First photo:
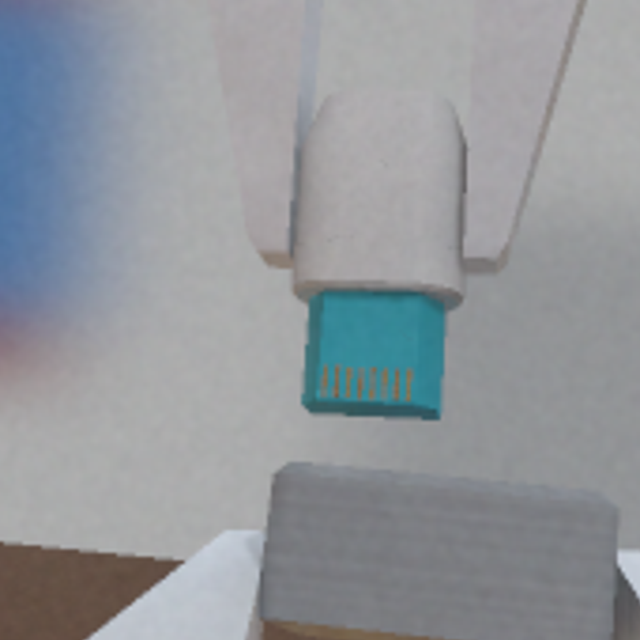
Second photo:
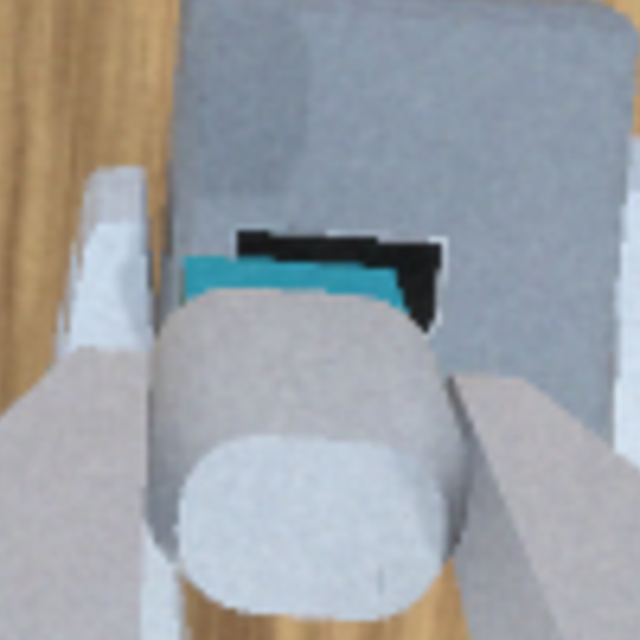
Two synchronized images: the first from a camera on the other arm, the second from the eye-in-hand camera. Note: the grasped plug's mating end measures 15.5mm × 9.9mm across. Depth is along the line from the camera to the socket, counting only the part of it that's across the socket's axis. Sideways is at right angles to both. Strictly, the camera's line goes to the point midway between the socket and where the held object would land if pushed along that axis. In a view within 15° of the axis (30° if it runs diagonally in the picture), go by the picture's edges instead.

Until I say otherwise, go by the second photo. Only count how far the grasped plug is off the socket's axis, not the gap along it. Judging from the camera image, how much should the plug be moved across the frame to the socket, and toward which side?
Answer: 4.4 mm toward the right
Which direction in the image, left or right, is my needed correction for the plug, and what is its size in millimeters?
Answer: Right, 4.4 mm
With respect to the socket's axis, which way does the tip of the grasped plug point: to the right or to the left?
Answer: Right
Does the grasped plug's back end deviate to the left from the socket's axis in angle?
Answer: Yes
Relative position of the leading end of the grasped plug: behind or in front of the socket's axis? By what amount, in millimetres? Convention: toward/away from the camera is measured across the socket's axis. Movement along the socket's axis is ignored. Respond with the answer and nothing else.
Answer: In front, 2.2 mm
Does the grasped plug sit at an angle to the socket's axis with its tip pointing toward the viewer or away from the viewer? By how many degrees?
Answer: Toward, 2°
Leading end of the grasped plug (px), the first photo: (370, 410)
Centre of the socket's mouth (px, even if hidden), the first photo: (405, 488)
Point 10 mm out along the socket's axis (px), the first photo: (414, 399)
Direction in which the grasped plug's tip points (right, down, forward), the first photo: [-0.07, 0.97, -0.25]
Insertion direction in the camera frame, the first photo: [-0.12, 0.95, -0.30]
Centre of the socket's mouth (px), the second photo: (335, 301)
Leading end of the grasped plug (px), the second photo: (282, 325)
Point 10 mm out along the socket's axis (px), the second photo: (351, 337)
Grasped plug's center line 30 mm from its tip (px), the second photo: (305, 484)
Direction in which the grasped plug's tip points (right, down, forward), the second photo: [0.01, -0.13, 0.99]
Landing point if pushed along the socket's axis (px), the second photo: (273, 296)
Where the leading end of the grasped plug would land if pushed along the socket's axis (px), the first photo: (361, 484)
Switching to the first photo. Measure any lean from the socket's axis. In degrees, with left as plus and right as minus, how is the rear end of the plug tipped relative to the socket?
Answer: +3°
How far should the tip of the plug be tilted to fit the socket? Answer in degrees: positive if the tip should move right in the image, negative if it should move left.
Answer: -3°
